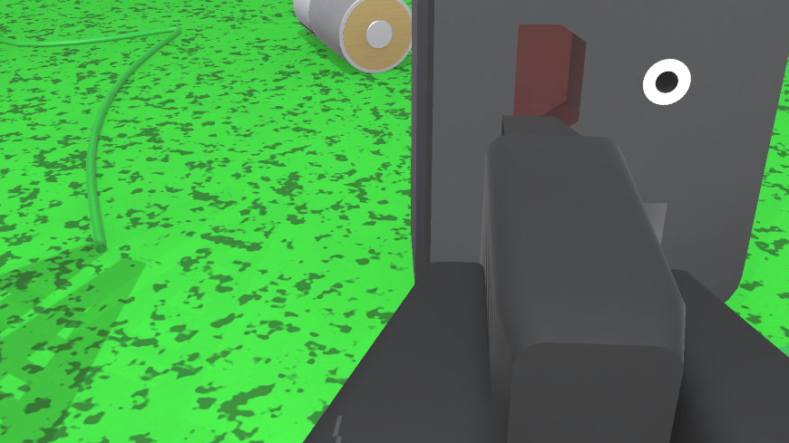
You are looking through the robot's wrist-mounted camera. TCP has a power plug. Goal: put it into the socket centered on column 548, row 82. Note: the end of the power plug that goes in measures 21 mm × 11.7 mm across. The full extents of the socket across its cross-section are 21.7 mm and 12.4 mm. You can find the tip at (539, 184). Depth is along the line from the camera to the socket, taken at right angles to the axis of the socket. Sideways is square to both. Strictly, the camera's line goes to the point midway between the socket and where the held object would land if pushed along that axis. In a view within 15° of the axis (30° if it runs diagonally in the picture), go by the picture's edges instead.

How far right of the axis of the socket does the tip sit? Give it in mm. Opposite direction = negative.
-8
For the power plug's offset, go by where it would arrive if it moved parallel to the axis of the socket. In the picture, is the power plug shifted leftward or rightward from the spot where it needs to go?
It's shifted leftward.
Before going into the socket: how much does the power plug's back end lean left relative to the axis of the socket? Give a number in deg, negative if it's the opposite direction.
5
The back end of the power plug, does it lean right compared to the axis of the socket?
no
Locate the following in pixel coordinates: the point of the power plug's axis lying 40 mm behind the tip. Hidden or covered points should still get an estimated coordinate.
(574, 370)
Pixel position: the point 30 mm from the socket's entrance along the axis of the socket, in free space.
(586, 148)
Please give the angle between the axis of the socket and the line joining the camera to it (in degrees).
22 degrees
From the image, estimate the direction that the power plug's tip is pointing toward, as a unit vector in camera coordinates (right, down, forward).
[0.03, -0.45, 0.89]
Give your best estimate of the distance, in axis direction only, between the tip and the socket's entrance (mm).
39 mm
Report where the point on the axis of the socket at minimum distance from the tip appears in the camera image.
(600, 172)
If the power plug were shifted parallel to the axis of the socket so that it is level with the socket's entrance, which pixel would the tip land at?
(502, 92)
